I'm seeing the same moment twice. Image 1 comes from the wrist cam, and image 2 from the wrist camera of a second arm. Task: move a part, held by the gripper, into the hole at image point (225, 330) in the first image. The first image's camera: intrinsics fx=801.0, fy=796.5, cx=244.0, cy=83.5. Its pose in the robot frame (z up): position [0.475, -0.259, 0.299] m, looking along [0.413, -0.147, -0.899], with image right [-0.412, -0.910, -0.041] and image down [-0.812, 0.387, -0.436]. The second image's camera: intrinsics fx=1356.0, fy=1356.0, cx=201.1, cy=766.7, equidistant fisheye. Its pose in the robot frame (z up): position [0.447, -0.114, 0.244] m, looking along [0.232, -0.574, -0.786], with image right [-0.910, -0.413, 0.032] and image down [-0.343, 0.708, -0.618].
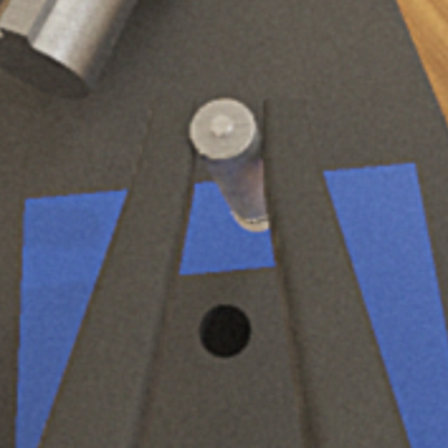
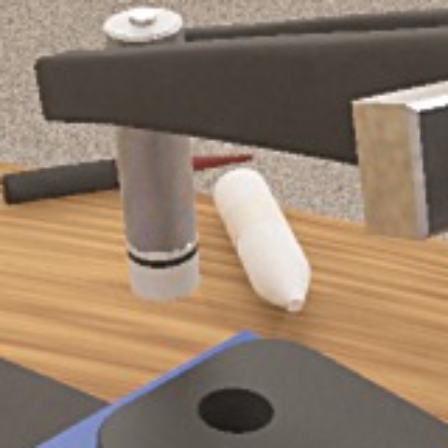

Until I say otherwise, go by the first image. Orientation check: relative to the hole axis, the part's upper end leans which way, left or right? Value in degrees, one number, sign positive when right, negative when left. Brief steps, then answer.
Bottom at (257, 207)
30 mm back along its center line: (235, 157)
If it were straight, that would be at (253, 157)
The difference has a component of 18.2 px left
At about 5.63 px/mm, that's 18.2 / 5.63 = 3.2 mm
Its upper end leans asin(3.2 / 30) = 6° that way, so its bottom points right
Answer: -6
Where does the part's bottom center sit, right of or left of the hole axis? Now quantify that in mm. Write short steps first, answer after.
Bottom at (257, 207), hole at (225, 330)
Gap along the axis ≈ 7.1 mm
Pushed straight in, it lands at (258, 217)
Its miss has a component of 33.5 px right
Scale that way ≈ 4.7 px/mm
Offset = 33.5 / 4.7 = 7.1 mm
Answer: 7.1 mm right
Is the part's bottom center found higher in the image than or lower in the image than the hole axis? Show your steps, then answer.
Bottom at (257, 207), hole at (225, 330)
Gap along the axis ≈ 7.1 mm
Pushed straight in, it lands at (258, 217)
Its miss has a component of 113.1 px up in the image
Scale that way ≈ 4.69 px/mm
Offset = 113.1 / 4.69 = 24.1 mm
Answer: Higher
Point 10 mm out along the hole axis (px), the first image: (221, 322)
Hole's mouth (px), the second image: (235, 410)
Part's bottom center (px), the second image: (165, 282)
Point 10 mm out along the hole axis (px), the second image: (239, 352)
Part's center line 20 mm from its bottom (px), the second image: (155, 171)
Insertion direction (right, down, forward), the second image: [-0.03, 0.62, 0.79]
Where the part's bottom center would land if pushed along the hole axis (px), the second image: (164, 321)
